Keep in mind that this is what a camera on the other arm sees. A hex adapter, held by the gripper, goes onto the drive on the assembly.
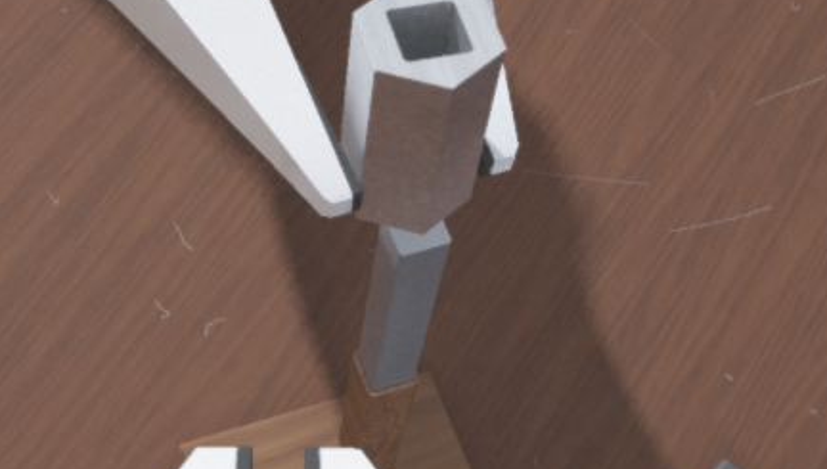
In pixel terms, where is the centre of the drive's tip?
(416, 226)

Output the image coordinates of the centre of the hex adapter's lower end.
(403, 182)

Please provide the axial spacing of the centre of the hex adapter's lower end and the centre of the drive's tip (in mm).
21.1

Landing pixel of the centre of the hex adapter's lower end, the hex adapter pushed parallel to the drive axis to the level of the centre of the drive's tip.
(389, 253)

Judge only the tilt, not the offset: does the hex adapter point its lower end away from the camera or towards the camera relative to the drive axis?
towards

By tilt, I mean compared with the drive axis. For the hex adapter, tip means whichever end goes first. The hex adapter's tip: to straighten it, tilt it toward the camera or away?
Away, by 5°.

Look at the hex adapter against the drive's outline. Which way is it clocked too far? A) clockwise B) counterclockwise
A

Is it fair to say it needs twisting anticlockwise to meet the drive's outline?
Yes

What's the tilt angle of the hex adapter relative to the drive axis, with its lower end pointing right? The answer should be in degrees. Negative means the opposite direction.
1

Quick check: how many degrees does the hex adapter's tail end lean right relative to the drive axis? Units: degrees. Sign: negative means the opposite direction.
-1

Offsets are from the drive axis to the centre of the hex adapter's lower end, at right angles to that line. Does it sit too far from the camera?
No.

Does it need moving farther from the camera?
Yes.
